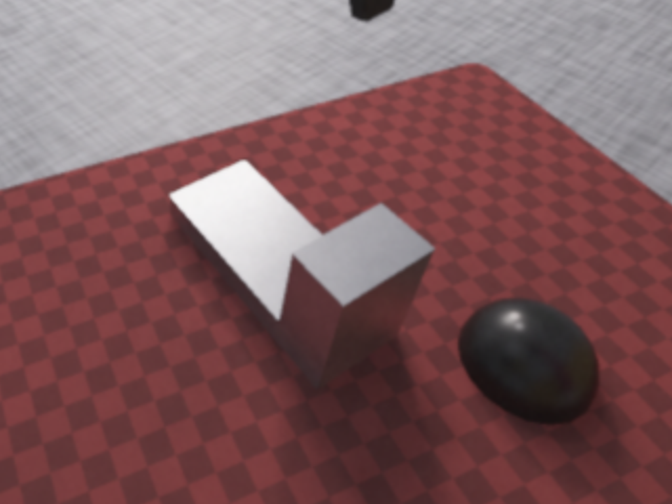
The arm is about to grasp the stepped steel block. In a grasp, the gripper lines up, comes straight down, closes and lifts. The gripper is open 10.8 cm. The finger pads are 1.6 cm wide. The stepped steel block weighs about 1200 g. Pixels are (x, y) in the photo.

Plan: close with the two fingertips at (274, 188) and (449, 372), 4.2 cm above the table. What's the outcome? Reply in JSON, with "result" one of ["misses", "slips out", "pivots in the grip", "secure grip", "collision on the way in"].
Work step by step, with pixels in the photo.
Way in: clear.
The fingers overlap it by 2.1 cm from their tips.
Width at the pads: 2.9 cm
Once gripped, the pads press on it head-on.
Weight: about 1200 g
Center of mass: (305, 270), 2.6 cm horizontally from the middle of where it's gripped
The pads can hold that.
Answer: {"result": "secure grip"}
